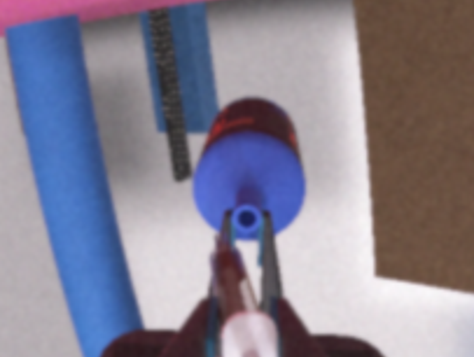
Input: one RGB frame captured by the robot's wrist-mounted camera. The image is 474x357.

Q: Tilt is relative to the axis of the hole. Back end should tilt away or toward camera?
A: away
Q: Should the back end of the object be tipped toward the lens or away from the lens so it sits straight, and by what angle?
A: Away from the lens, 6°
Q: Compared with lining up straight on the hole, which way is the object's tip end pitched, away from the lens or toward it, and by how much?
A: Away from the lens, 6°
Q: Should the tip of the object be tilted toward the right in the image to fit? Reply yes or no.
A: yes
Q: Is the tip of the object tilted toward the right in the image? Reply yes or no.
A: no
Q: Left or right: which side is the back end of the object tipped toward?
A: Right
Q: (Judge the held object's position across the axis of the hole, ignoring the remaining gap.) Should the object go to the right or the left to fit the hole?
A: It should go to the right.
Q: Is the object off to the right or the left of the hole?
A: It's off to the left.
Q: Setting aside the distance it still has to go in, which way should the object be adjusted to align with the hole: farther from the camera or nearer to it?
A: Nearer
